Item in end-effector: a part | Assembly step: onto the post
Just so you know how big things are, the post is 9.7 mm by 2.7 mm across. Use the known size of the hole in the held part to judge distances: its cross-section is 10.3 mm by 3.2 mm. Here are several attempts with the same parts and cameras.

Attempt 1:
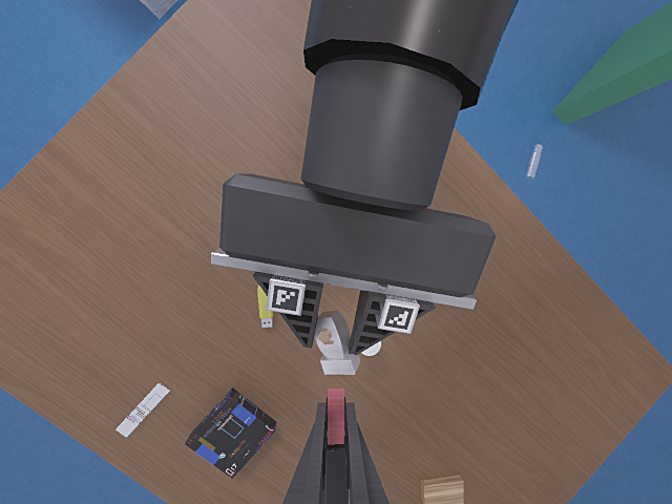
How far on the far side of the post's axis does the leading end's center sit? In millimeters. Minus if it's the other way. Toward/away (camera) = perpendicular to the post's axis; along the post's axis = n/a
+4.9
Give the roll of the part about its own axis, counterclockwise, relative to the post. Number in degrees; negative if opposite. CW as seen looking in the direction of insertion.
-24
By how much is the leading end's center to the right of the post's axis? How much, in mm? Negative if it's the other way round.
+3.7
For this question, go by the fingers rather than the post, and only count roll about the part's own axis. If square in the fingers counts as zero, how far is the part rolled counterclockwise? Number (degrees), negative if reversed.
-24

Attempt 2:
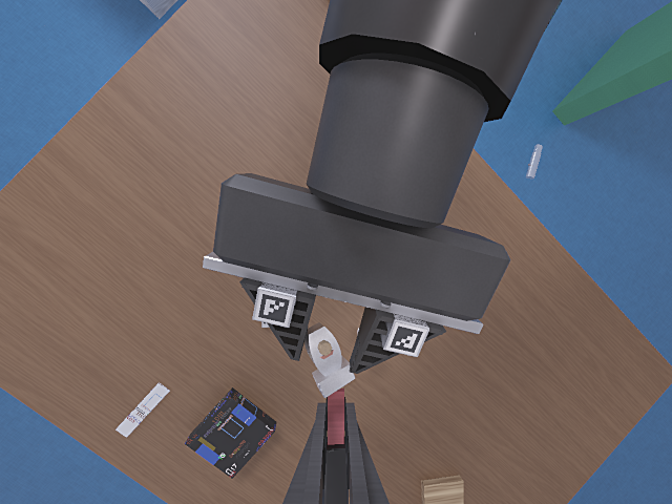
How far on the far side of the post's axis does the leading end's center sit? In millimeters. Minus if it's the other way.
-4.2
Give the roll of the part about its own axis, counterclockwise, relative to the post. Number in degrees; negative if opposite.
+22
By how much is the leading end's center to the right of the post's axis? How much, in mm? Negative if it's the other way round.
+0.2
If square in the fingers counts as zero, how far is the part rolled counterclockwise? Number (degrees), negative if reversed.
+21

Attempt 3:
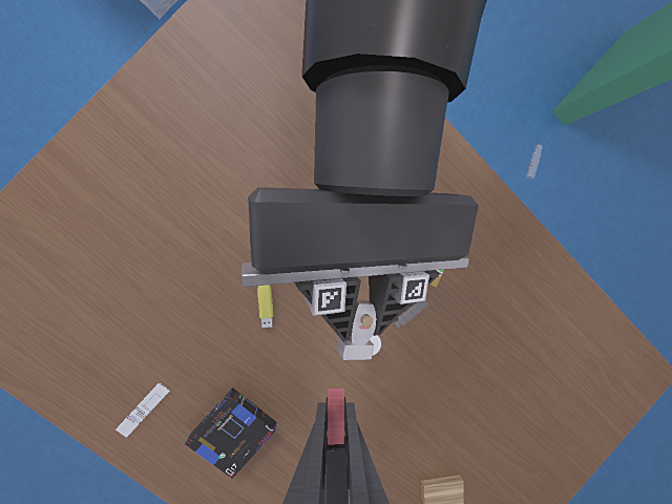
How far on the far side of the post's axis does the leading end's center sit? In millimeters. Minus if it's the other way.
+15.4
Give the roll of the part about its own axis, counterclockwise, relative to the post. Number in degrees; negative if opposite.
+17
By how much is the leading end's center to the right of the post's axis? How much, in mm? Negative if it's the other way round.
+10.3
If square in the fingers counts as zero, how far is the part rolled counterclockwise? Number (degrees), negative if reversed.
0

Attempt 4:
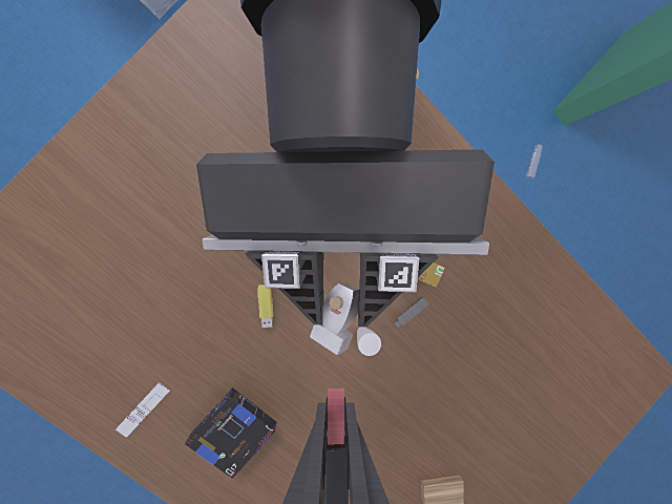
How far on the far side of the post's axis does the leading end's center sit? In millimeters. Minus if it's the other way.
-0.1
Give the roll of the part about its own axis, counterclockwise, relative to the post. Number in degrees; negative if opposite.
-33
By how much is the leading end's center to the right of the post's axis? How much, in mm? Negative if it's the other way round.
-4.4
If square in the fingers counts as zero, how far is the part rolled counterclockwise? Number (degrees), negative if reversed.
-26

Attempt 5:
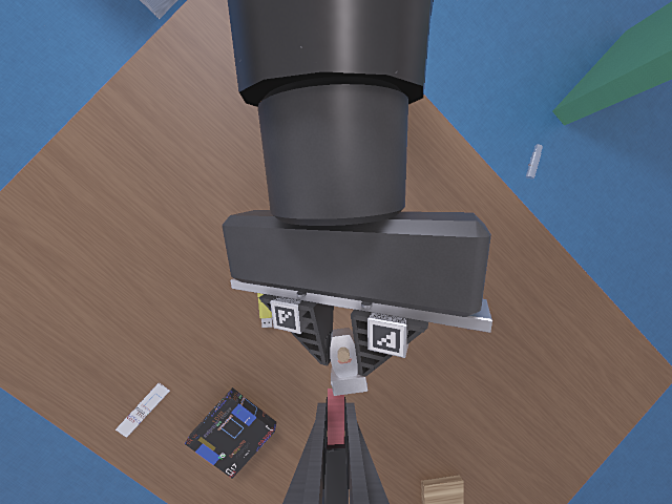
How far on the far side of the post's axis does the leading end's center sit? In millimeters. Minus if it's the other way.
+1.1
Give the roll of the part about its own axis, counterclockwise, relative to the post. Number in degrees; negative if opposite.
-2
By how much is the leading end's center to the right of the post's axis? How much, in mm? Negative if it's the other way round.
+8.1
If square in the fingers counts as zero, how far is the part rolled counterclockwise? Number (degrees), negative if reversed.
+23

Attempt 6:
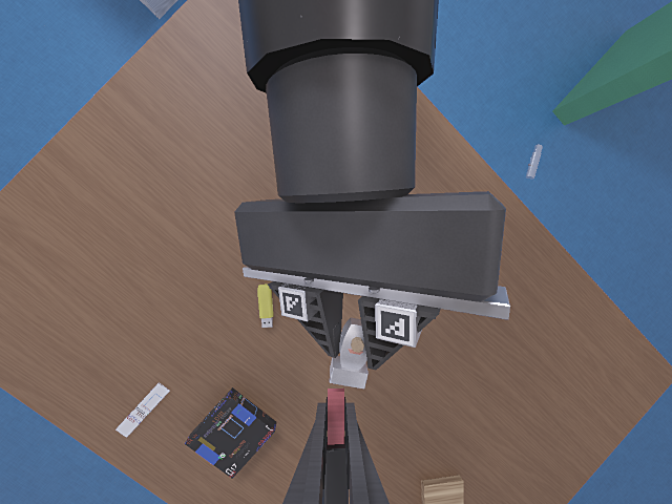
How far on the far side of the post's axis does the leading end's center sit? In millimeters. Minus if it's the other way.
-2.5
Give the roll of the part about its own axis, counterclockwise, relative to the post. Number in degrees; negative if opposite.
-1
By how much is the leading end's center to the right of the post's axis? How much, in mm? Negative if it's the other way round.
+5.8
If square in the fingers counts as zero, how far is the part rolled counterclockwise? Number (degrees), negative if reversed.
+30

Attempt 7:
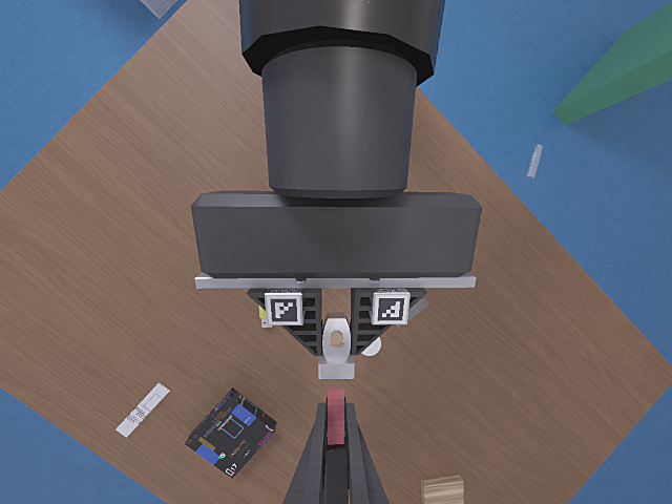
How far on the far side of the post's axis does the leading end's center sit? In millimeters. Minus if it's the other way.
0.0
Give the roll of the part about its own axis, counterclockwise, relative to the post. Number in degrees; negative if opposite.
0
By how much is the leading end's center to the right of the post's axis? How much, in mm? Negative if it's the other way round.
0.0
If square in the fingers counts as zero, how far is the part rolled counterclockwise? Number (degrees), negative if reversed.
0

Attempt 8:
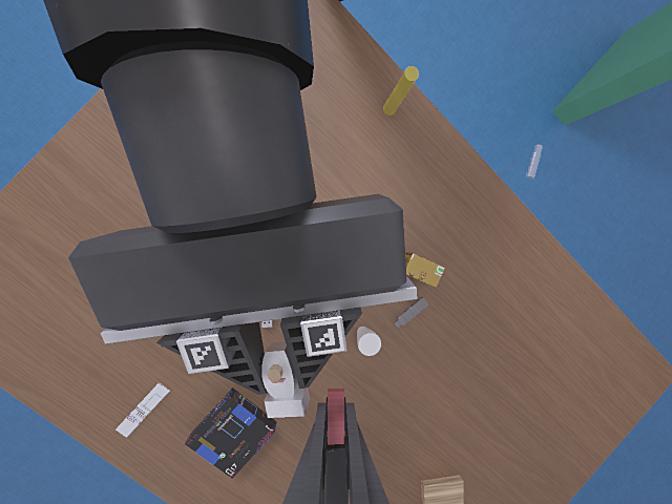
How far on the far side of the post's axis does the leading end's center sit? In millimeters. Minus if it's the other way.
-13.6
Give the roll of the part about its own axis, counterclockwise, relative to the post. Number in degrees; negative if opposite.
-7
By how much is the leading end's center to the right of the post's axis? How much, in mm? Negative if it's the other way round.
-25.3
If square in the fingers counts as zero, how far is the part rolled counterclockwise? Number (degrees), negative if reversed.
-7
